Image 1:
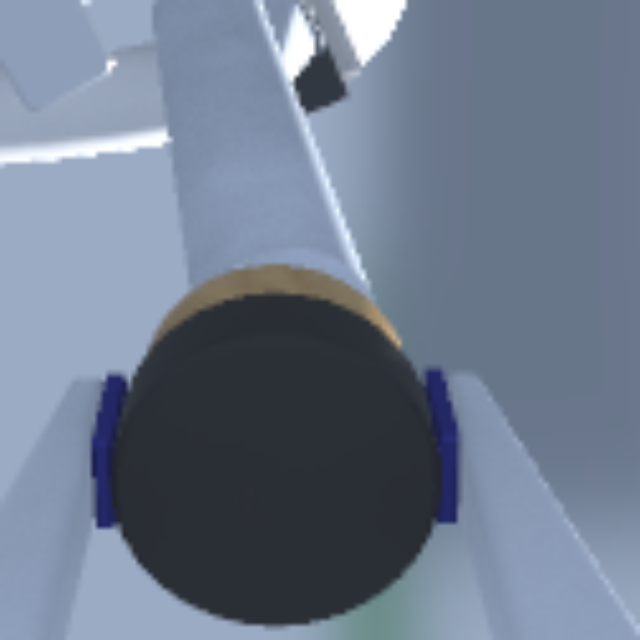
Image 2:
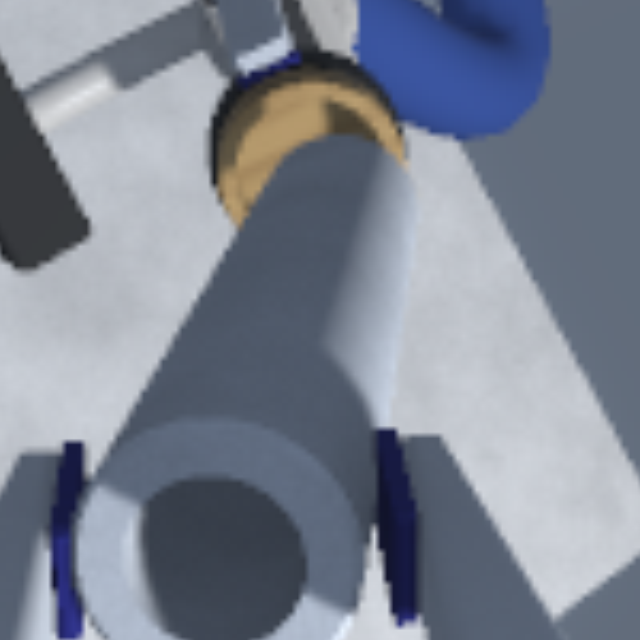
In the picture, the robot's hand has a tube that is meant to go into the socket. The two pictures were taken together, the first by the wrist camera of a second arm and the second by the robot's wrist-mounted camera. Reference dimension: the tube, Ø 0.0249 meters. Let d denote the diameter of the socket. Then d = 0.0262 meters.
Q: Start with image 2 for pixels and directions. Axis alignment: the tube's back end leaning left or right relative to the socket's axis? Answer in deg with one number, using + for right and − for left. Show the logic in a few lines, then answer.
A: Tip at [339, 211]
50 mm back along its center line: [310, 293]
If it were straight, that would be at [368, 315]
The difference has a component of 50.8 px left
At about 7.66 px/mm, that's 50.8 / 7.66 = 6.6 mm
Its back end leans asin(6.6 / 50) = 8° that way, so its tip points right
=> -8

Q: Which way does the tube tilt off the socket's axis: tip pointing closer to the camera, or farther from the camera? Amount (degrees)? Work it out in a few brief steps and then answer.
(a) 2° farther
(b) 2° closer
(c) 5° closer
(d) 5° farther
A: Tip at [339, 211]
50 mm back along its center line: [310, 293]
If it were straight, that would be at [368, 315]
The difference has a component of 33.8 px closer to the camera
At about 7.25 px/mm, that's 33.8 / 7.25 = 4.7 mm
Its back end leans asin(4.7 / 50) = 5° that way, so its tip points farther from the camera
=> d

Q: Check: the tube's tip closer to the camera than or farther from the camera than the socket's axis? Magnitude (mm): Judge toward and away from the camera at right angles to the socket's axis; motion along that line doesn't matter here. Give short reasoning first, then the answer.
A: Image 2: tip at [339, 211], socket at [311, 174]
Image 1: tip at [287, 329], socket at [275, 386]
Let g be the gap along the axis, d the offset away from image 2's camera, and s the offset to the right in image 2
s ≈ 2.8 mm
In image 2 it looks 6.8 mm out along the axis: 0.26 g + 0.97 d - 0.02 s = 6.8
In image 1 it looks 7.6 mm out along the axis: 0.45 g + 0.17 d - 0.88 s = 7.6
Solving: g = 21.9 mm, d = 1.2 mm
=> 1.2 mm farther

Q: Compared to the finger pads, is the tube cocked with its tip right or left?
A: right

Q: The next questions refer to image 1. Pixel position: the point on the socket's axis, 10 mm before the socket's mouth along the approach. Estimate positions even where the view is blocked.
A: [274, 350]

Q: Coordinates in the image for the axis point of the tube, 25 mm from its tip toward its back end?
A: [265, 245]

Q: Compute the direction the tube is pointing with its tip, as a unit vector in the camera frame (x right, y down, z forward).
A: [0.12, 0.43, -0.90]

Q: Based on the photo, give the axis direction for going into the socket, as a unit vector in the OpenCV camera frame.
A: [0.01, 0.33, -0.95]

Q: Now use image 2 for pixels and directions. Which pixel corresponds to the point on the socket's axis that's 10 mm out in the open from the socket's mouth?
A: [315, 189]

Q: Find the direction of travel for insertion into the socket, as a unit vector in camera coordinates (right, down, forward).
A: [-0.03, -0.26, 0.97]

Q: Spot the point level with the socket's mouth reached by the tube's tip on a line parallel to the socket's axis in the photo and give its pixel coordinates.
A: [329, 177]

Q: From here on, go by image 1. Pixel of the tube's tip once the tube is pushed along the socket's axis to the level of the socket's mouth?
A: [290, 404]

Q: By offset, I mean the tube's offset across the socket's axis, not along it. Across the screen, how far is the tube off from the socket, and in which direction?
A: 1.8 mm to the right

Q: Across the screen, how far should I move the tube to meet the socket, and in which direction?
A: 1.8 mm to the left
